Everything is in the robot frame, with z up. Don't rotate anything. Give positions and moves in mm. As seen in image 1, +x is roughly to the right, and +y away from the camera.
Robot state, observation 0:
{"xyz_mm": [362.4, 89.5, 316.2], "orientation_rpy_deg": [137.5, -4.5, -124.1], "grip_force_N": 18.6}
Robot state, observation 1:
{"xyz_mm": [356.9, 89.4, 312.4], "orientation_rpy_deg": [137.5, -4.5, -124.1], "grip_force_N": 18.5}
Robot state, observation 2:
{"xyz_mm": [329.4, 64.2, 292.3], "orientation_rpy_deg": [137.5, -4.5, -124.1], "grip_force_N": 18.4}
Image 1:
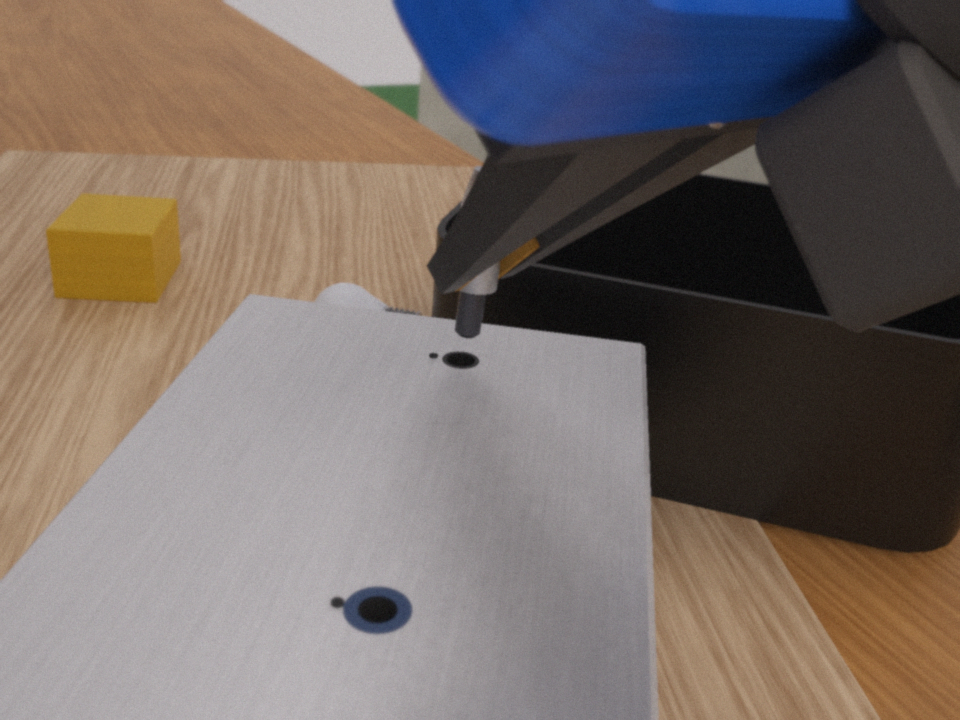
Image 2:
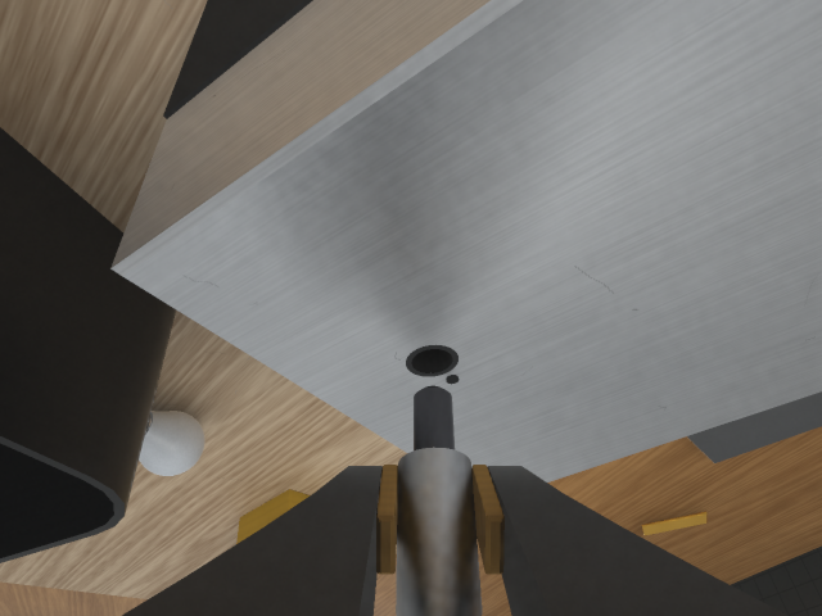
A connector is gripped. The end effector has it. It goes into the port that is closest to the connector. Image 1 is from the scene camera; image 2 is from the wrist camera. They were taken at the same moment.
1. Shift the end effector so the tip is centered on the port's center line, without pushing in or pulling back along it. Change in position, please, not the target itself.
[-0.9, -0.1, 0.0]

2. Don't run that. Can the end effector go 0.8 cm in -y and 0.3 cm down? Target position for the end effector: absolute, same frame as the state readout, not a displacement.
[329.4, 56.2, 289.3]

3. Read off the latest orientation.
[137.5, -4.5, -124.1]
